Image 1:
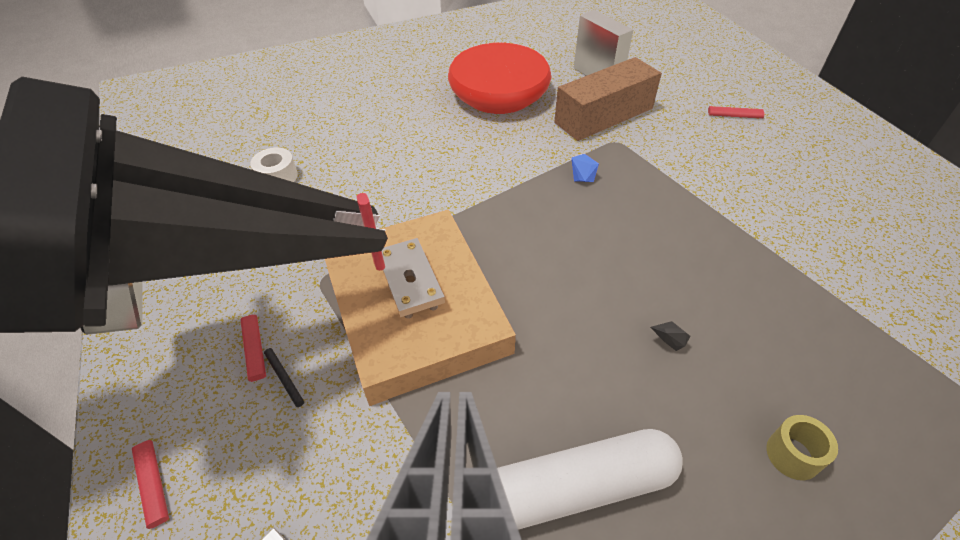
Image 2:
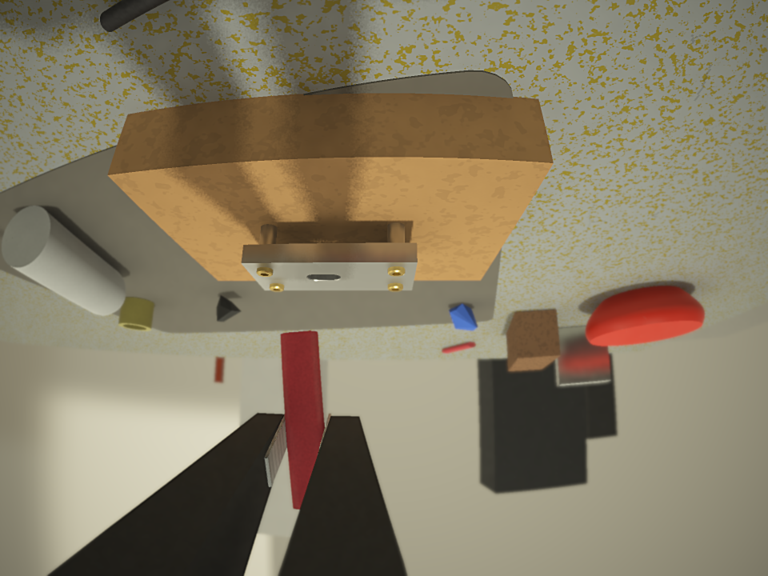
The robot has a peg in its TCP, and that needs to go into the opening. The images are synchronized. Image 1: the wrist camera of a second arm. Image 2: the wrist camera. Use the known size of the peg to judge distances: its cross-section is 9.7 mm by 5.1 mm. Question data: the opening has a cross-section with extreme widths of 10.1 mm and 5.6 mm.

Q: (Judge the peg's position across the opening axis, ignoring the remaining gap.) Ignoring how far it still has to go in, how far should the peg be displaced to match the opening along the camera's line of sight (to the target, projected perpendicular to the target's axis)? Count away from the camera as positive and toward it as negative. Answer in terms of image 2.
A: +14.6 mm
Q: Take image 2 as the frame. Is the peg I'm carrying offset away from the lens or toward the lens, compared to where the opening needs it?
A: It's offset toward the lens.
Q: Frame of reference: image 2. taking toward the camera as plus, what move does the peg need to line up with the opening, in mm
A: -14.6 mm
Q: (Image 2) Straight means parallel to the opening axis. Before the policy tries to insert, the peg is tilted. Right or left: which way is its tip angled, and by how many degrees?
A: Left, 5 degrees
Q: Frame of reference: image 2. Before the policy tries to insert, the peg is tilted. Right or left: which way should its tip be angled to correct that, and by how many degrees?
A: Right, 5 degrees
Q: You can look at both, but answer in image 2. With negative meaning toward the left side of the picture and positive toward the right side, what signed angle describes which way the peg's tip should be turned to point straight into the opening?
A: +5°
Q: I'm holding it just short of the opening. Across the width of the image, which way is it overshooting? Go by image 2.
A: To the left.
